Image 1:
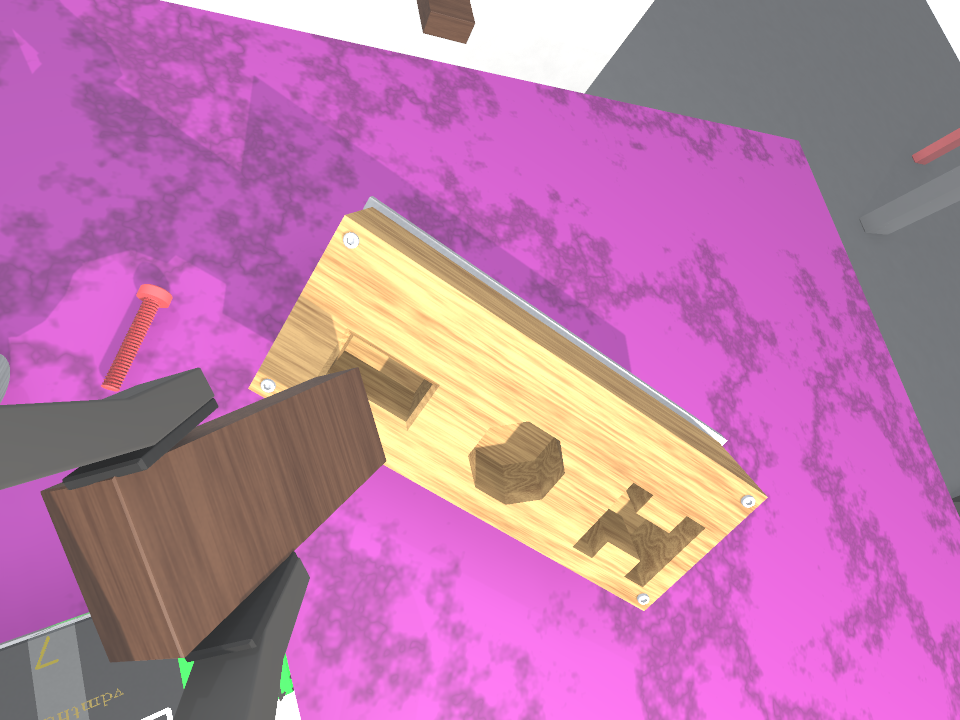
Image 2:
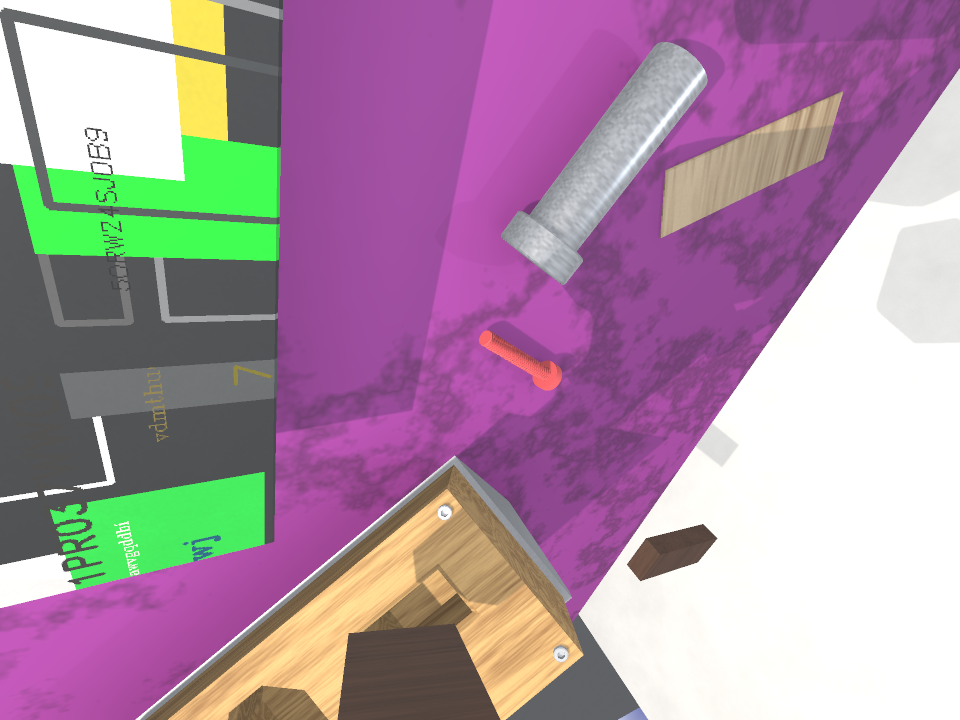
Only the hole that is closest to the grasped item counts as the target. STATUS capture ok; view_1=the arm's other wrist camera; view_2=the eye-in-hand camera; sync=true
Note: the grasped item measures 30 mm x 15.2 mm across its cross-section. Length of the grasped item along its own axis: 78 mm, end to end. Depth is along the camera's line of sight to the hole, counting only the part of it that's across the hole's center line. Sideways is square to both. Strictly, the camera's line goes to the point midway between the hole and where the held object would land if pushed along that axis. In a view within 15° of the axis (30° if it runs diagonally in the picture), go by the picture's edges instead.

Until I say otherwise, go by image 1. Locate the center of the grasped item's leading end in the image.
(351, 418)

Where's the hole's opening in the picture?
(378, 381)

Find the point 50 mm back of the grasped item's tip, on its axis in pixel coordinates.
(238, 492)

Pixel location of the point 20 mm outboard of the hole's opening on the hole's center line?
(365, 407)

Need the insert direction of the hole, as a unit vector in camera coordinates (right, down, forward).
[0.01, -0.36, 0.93]

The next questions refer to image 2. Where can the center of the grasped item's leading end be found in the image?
(402, 656)

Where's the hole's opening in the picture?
(416, 625)

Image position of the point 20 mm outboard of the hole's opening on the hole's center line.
(407, 660)

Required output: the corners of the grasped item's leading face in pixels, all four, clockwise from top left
(348, 632), (454, 623), (454, 680), (347, 692)

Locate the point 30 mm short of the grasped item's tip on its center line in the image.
(410, 711)

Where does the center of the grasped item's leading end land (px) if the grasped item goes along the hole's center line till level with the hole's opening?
(414, 613)

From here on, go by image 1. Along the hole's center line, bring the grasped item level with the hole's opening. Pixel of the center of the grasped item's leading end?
(368, 386)

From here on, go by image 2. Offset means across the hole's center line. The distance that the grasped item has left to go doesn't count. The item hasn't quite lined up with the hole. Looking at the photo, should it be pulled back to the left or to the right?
It should be pulled back to the right.

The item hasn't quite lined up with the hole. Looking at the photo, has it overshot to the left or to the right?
It has overshot to the left.

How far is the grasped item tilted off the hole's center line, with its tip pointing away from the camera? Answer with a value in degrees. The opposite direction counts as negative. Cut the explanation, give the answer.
+12

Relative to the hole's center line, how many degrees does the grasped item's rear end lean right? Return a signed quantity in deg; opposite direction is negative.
+10

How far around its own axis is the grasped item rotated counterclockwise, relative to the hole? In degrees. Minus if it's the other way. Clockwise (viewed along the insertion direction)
-40

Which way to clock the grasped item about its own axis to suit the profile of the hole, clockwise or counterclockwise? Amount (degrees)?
counterclockwise, 40°

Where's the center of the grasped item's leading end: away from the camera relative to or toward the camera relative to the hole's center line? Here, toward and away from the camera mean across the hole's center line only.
toward

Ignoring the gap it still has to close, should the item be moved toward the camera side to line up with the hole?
No
